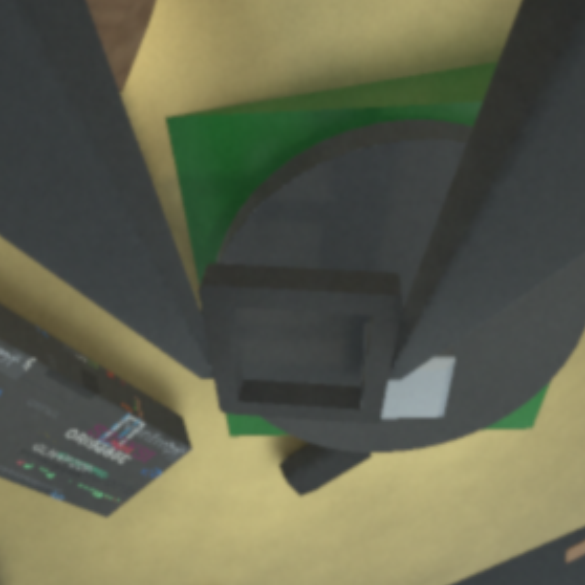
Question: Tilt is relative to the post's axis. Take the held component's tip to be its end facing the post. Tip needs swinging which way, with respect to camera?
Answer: Away from the camera.

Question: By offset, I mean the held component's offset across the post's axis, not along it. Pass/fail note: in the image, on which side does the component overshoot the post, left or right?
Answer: Left

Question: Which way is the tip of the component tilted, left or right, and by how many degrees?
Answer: Right, 5 degrees

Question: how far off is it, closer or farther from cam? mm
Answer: closer, 25.3 mm

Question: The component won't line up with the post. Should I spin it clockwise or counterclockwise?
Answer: Spin it 3° counterclockwise.

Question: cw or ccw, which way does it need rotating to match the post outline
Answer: ccw
